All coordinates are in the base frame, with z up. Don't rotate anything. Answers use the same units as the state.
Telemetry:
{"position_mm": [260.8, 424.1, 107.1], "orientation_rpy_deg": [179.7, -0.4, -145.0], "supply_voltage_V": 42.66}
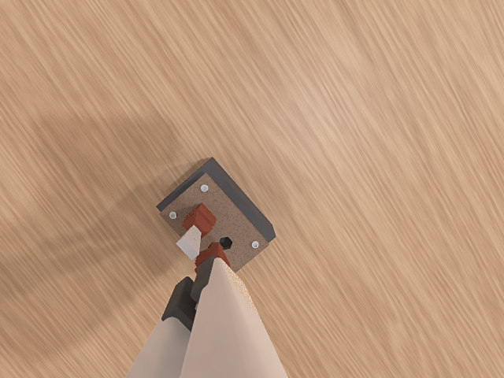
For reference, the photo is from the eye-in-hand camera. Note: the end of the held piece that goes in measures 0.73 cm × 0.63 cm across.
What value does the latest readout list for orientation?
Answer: [179.7, -0.4, -145.0]
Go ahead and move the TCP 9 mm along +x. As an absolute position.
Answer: [269.8, 424.1, 107.1]
